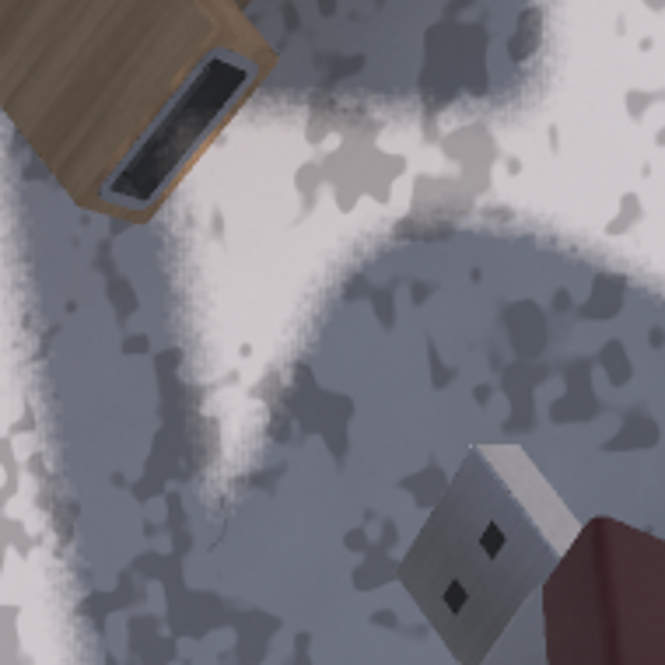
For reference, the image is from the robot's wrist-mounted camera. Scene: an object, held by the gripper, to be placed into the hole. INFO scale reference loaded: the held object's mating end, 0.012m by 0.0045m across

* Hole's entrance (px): (178, 131)
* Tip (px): (454, 508)
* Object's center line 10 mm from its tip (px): (531, 612)
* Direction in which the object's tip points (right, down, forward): [-0.50, -0.76, 0.40]
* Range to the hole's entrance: 14.7 cm
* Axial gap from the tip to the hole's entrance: 34.9 mm
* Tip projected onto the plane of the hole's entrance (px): (169, 149)

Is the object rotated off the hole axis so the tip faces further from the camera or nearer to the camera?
Further

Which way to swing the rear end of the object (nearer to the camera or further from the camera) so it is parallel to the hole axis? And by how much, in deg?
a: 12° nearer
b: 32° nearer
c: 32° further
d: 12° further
d

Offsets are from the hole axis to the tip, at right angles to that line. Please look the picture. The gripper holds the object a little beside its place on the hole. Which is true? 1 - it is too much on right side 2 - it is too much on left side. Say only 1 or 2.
2

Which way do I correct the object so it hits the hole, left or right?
right

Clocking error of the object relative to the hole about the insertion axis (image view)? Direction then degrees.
CCW 17 deg

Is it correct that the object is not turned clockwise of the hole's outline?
Yes

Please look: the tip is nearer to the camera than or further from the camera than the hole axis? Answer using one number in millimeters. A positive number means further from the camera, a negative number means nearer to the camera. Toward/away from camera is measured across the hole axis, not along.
1.1

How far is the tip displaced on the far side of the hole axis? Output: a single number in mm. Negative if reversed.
1.1
